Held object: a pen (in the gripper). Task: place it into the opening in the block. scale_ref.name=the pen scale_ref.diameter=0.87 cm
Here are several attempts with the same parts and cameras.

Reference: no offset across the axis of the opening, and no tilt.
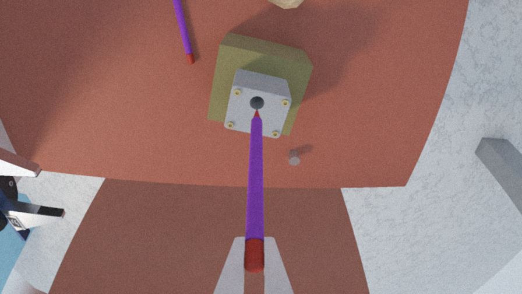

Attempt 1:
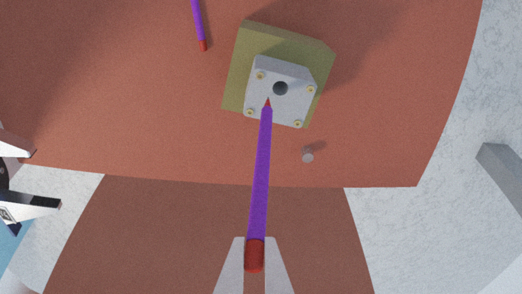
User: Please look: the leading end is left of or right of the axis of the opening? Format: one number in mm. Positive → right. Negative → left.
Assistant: -10.7

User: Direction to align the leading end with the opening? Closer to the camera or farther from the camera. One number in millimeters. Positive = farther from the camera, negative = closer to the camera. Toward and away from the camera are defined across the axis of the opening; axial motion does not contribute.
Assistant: -5.3

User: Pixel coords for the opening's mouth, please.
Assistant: (280, 88)

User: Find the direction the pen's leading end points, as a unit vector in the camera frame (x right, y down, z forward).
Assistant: [0.07, -0.65, 0.76]

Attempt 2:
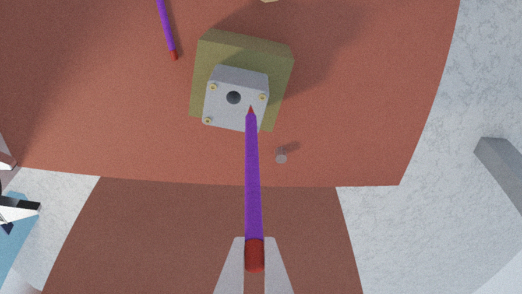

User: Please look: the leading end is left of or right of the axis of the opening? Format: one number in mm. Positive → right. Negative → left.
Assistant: 15.0

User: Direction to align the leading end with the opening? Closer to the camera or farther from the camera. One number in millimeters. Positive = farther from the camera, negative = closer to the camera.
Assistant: -0.5

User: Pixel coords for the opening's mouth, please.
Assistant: (233, 97)

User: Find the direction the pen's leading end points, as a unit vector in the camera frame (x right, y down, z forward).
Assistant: [-0.04, -0.61, 0.80]

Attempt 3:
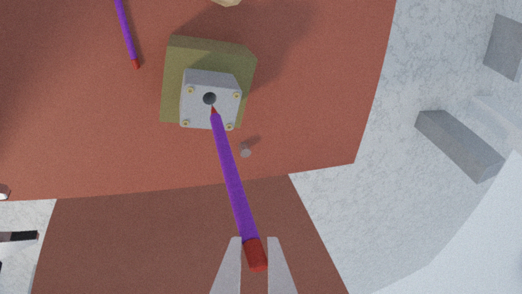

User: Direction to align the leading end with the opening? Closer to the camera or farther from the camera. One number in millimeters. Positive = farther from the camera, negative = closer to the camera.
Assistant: 5.5

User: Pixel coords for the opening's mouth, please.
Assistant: (209, 98)

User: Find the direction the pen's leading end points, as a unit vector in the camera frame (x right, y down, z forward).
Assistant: [-0.28, -0.60, 0.75]

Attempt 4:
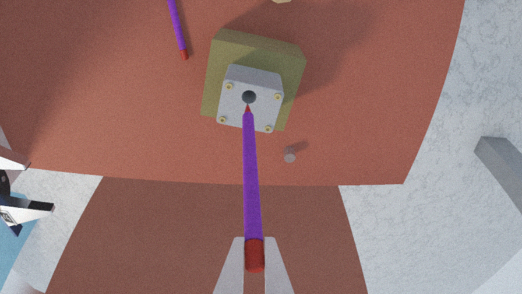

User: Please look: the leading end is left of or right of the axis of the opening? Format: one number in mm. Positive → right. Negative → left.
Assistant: -0.8

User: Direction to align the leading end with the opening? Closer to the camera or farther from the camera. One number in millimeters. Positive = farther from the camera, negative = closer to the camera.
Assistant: -0.8

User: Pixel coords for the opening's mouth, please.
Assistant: (249, 97)

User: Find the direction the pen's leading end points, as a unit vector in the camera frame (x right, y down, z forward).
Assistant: [-0.06, -0.61, 0.79]
